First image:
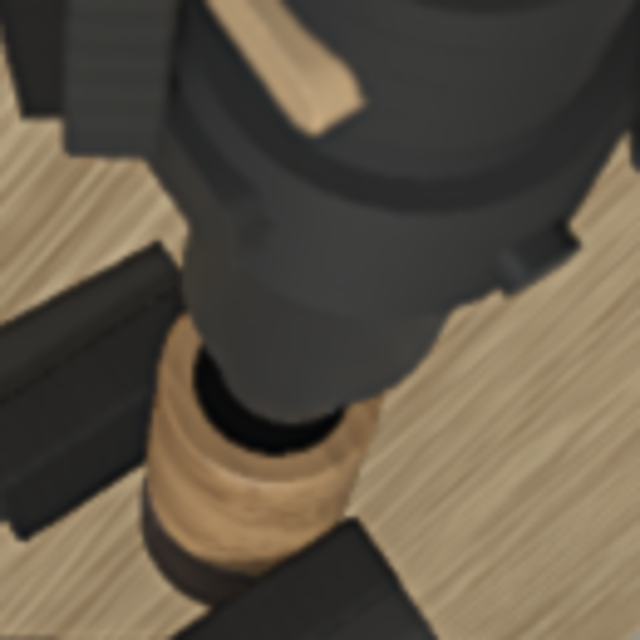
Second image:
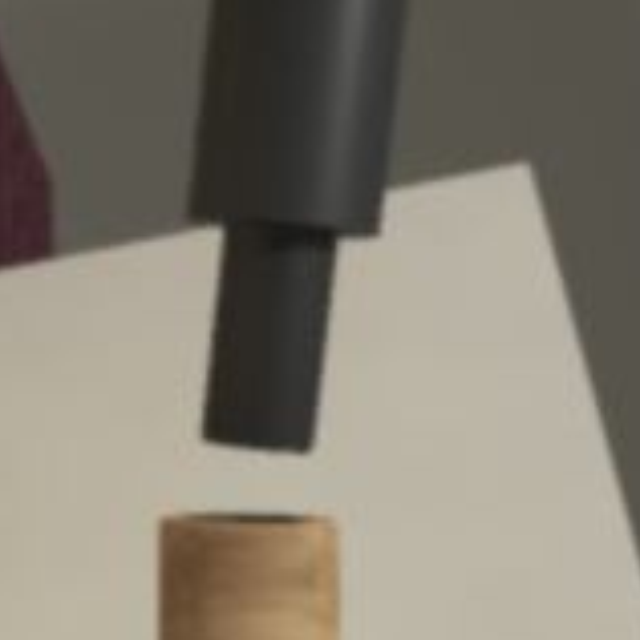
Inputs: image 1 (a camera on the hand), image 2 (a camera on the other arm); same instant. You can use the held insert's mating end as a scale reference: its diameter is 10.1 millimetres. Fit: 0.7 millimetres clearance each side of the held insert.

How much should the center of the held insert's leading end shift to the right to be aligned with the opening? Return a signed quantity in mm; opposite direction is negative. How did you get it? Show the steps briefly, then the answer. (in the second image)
Tip at (256, 446), opening at (249, 518)
Gap along the axis ≈ 6.4 mm
Pushed straight in, it lands at (255, 518)
Its miss has a component of 6.2 px to the right
Scale that way ≈ 11.44 px/mm
Offset = 6.2 / 11.44 = 0.5 mm
=> -0.5
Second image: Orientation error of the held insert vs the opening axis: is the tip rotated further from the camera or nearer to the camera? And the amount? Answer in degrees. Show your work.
If it were straight, the held insert would be seen about 89° from end-on
It's seen about 86° from end-on
Its rear end leans 89 - 86 = 3° nearer to the camera, so its tip points further from the camera
=> Further, 3°
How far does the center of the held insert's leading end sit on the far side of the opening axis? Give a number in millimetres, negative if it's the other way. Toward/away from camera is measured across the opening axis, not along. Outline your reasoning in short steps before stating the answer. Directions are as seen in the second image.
The second image: tip at (256, 446), opening at (249, 518)
The first image: tip at (289, 352), opening at (272, 379)
Let g be the gap along the axis, d the offset away from the second image's camera, and s the offset to the right in the second image
s ≈ 0.5 mm
In the second image it looks 6.4 mm out along the axis: 1.0 g + 0.07 d = 6.4
In the first image it looks 0.7 mm across the axis (right is positive): 0.8 d + 0.6 s = 0.7
Solving: g = 6.4 mm, d = 0.5 mm
=> 0.5
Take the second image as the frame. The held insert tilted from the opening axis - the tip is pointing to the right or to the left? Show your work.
Tip at (256, 446)
30 mm back along its center line: (295, 108)
If it were straight, that would be at (259, 111)
The difference has a component of 35.2 px to the right
At about 11.62 px/mm, that's 35.2 / 11.62 = 3.0 mm
Its rear end leans asin(3.0 / 30) = 6° that way, so its tip points to the left
=> Left
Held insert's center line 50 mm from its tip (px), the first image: (371, 117)
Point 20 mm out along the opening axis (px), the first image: (299, 272)
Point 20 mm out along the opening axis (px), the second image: (251, 294)
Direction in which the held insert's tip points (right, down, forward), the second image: [-0.10, 0.99, 0.09]
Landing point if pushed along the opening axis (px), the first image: (280, 384)
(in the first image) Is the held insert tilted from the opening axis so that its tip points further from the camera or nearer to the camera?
Further
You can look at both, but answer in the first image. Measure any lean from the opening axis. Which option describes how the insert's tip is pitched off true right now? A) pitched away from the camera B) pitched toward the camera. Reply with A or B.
A
